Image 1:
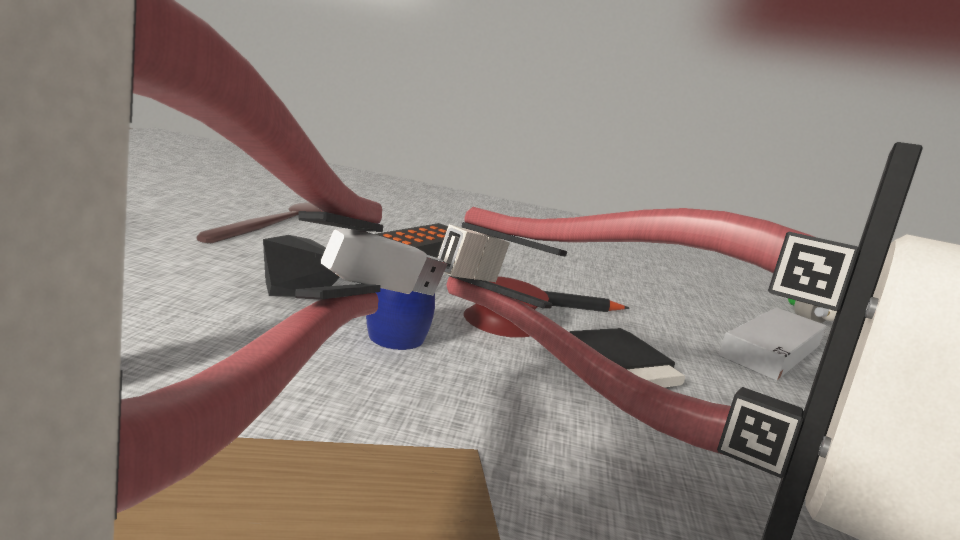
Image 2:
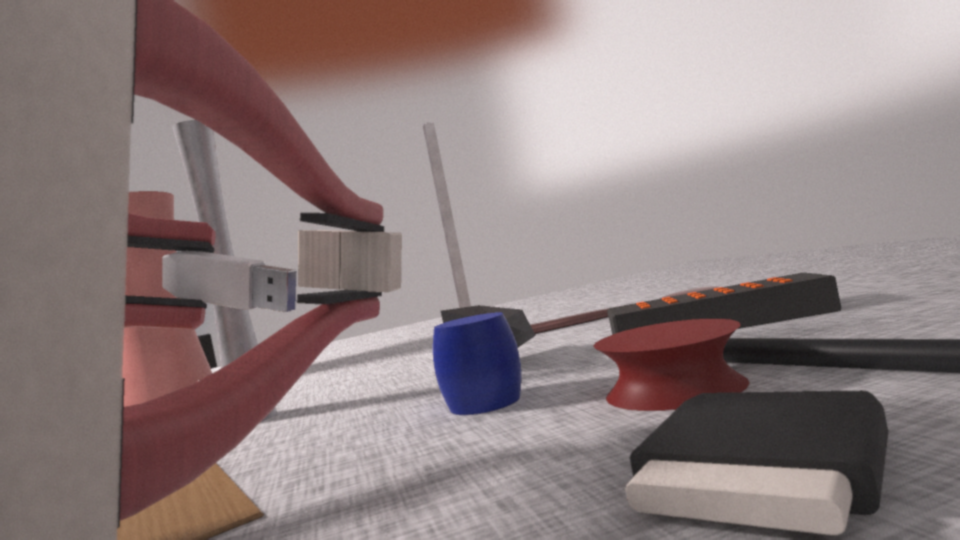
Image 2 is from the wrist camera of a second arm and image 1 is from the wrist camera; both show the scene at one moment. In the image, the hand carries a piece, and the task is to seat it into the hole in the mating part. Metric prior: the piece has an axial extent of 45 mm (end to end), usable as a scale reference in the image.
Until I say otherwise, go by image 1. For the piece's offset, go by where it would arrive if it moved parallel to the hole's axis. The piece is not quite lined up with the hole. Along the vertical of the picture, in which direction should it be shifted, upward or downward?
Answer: Upward
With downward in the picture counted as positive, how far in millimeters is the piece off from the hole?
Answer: +9.8 mm
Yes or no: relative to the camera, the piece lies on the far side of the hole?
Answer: Yes
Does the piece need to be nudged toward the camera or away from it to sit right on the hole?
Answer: Toward it
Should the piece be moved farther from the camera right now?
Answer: No
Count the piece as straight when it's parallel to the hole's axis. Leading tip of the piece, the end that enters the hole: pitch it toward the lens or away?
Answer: Away
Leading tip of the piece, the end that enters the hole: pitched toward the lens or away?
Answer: Toward the lens
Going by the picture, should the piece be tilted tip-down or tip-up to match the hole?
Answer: tip-up
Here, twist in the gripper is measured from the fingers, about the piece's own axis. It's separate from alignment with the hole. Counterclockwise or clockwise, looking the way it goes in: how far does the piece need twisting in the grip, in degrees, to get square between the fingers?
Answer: counterclockwise, 20.1 degrees
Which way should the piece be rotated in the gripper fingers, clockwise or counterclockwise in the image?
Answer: Counterclockwise
